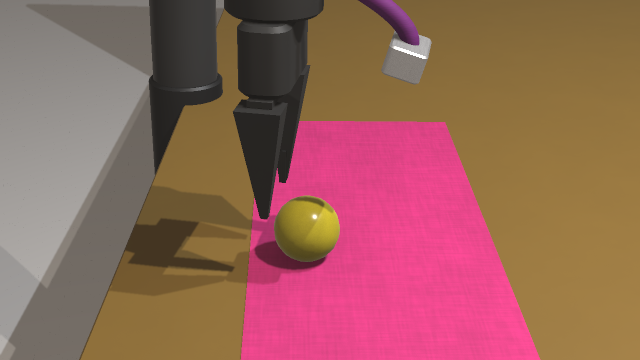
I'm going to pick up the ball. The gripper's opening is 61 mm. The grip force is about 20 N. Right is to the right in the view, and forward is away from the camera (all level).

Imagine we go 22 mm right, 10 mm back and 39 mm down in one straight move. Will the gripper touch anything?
Yes
